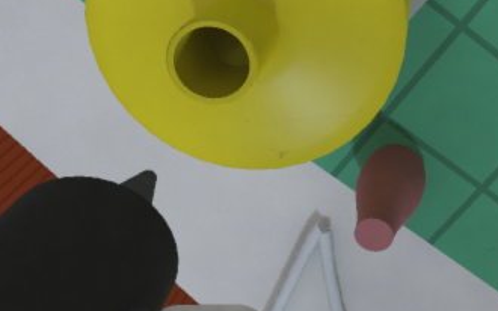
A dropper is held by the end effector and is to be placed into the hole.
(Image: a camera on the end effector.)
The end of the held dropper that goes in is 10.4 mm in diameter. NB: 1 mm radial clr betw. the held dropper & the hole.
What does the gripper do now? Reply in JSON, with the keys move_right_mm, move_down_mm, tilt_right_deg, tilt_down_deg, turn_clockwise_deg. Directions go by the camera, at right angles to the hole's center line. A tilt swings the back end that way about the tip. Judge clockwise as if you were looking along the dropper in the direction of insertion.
{"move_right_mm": 0.8, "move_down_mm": -6.5, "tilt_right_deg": -1, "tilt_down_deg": 0, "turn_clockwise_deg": 0}
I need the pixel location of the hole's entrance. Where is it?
[211, 62]
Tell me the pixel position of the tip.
[148, 176]
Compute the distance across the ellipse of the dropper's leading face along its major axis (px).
17 px
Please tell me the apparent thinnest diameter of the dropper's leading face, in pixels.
14 px
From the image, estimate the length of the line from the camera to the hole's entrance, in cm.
15.6 cm
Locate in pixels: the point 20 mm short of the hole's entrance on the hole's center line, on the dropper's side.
[178, 97]
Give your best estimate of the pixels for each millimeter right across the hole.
6.2
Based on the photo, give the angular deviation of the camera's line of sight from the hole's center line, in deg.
20 deg
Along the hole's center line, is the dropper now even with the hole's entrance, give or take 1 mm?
No
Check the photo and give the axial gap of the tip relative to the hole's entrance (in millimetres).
34 mm
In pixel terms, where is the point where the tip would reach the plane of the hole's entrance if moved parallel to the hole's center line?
[211, 100]
